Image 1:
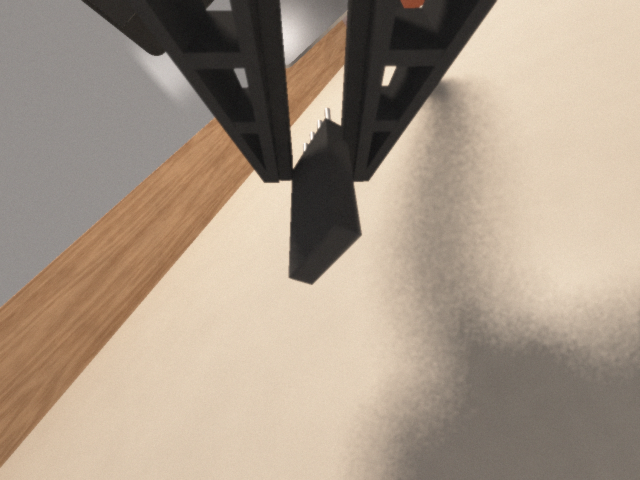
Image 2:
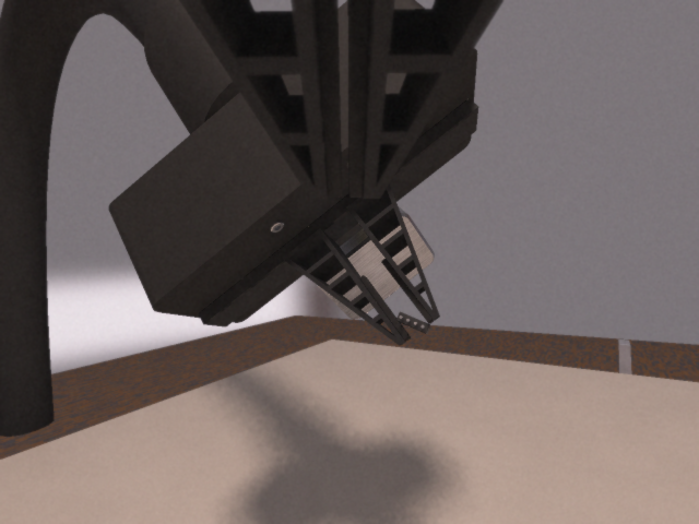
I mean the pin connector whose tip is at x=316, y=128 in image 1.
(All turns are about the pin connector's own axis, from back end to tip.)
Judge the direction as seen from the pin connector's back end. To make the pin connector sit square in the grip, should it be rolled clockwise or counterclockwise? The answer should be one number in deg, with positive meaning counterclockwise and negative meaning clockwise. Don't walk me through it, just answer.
30.3
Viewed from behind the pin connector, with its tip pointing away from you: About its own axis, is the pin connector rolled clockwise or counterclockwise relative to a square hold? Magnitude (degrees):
clockwise, 30.3°
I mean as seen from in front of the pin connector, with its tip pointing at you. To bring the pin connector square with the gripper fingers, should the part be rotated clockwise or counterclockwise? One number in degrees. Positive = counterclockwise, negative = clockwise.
-30.3
